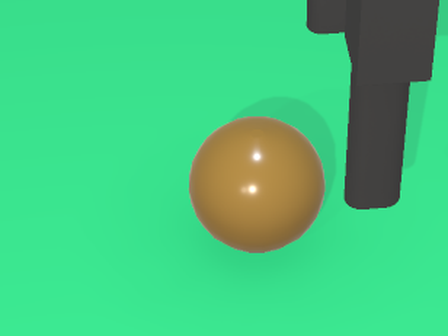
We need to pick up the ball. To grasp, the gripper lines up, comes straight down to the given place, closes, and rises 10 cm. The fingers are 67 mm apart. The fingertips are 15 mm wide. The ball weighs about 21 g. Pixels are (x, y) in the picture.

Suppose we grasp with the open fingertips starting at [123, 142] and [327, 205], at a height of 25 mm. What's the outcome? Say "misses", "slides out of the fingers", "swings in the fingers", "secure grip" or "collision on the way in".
secure grip
